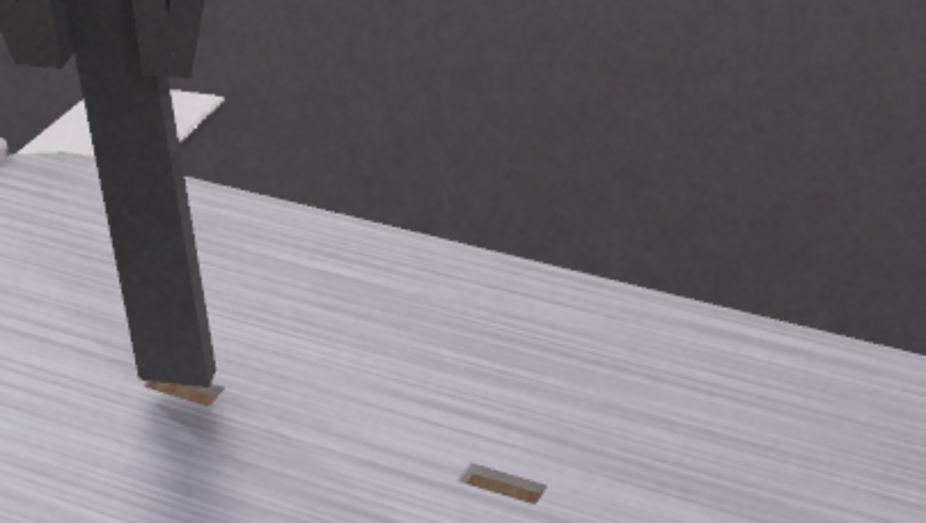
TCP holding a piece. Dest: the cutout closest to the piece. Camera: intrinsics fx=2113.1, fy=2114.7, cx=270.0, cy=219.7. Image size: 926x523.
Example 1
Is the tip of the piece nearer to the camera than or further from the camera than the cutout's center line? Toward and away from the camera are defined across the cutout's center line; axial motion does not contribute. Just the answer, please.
nearer
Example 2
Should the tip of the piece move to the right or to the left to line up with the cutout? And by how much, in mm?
0 mm
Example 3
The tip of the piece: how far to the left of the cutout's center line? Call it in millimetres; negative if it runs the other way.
0
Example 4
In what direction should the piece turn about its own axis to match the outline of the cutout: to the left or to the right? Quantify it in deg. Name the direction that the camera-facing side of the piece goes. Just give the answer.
14.5° left
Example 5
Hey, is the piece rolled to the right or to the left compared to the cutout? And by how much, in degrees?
14.5° right
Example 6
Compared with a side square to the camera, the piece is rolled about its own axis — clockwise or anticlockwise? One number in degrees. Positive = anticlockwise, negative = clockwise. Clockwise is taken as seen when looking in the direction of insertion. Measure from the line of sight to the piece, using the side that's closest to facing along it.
-24.0
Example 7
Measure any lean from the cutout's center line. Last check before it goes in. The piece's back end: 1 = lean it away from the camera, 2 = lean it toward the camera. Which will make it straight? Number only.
1
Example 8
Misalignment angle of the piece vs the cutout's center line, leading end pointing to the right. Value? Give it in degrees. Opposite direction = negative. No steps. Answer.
1.2
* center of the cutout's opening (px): (183, 387)
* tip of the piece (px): (177, 374)
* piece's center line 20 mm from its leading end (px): (150, 222)
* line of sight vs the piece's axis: 47.1°
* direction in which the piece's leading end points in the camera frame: [0.10, 0.77, 0.63]
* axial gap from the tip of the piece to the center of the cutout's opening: 2 mm
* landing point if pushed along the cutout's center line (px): (180, 392)
